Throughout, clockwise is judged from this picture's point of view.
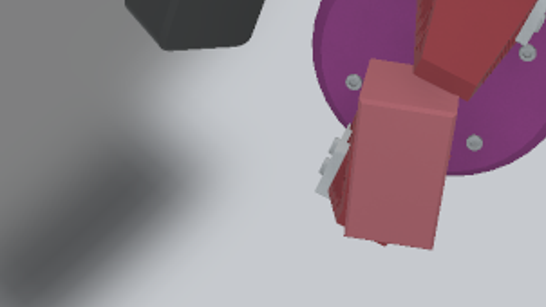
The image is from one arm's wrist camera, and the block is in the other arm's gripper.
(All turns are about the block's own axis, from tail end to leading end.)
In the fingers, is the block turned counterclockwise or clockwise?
Counterclockwise
